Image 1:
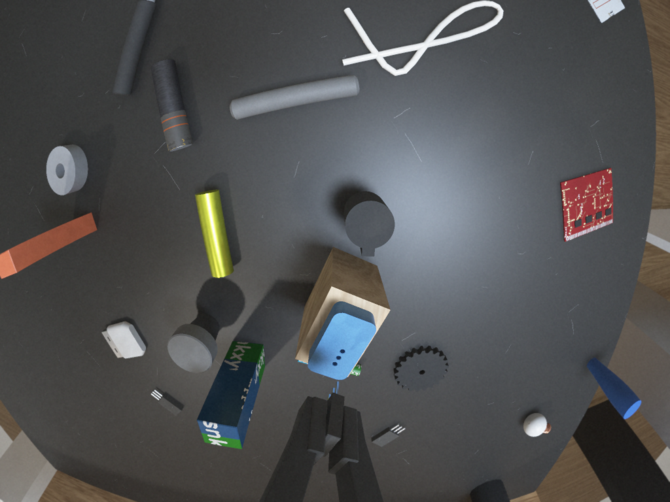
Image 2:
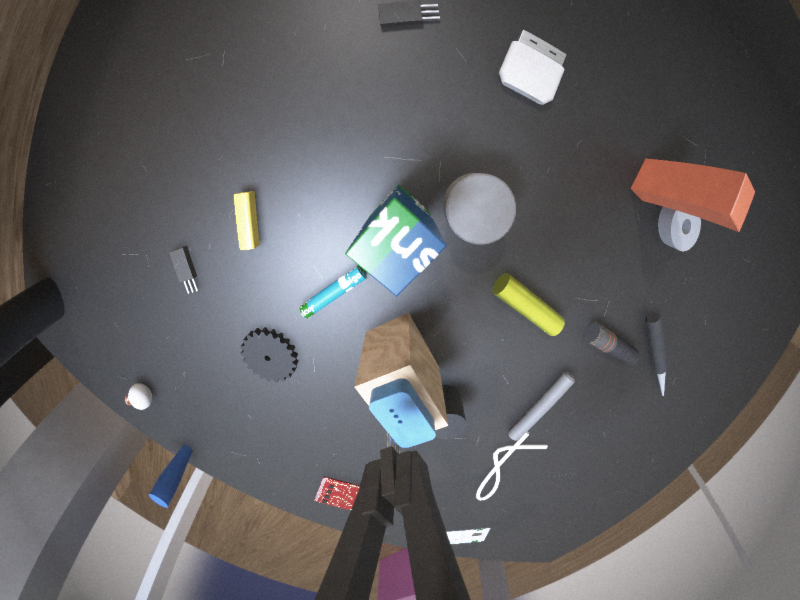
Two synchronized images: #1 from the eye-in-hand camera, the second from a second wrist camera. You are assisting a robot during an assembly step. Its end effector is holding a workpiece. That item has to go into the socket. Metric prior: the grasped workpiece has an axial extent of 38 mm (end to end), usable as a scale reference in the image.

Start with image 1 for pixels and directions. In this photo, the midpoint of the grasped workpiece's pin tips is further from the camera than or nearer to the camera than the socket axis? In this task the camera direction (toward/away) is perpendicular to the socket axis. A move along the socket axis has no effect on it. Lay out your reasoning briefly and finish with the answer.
Image 1: tip at x=333, y=389, socket at x=338, y=357
Image 2: tip at x=392, y=440, socket at x=396, y=416
Let g be the gap along the axis, d the offset away from image 1's camera, and s the offset to the right in image 1
s ≈ -2.5 mm
In image 1 it looks 16.4 mm out along the axis: 0.63 g + 0.77 d + 0.01 s = 16.4
In image 2 it looks 12.3 mm out along the axis: 0.71 g - 0.42 d + 0.56 s = 12.3
Solving: g = 21.5 mm, d = 3.7 mm
Final answer: further
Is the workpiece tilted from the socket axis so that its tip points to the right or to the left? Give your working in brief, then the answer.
Tip at x=333, y=389
30 mm back along its center line: x=327, y=433
If it were straight, that would be at x=332, y=435
The difference has a component of 5.0 px to the left
At about 2.29 px/mm, that's 5.0 / 2.29 = 2.2 mm
Its rear end leans asin(2.2 / 30) = 4° that way, so its tip points to the right
Final answer: right
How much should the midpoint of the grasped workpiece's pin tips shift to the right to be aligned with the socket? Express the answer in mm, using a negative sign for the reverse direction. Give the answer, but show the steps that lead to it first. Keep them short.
Tip at x=333, y=389, socket at x=338, y=357
Gap along the axis ≈ 21.5 mm
Pushed straight in, it lands at x=334, y=362
Its miss has a component of 4.5 px to the left
Scale that way ≈ 1.78 px/mm
Offset = 4.5 / 1.78 = 2.5 mm
Final answer: 2.5
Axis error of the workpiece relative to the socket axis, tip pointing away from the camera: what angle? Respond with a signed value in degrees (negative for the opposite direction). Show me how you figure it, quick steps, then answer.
If it were straight, the workpiece would be seen about 45° from end-on
It's seen about 43° from end-on
Its rear end leans 45 - 43 = 2° nearer to the camera, so its tip points further from the camera
Final answer: 2
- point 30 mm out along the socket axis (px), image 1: x=338, y=396
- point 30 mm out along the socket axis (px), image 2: x=395, y=458
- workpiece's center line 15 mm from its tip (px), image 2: x=394, y=462
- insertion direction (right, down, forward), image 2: [0.01, -0.42, 0.91]
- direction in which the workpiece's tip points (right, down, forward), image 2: [-0.07, -0.39, 0.92]
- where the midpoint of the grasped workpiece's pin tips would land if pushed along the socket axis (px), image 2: x=393, y=411
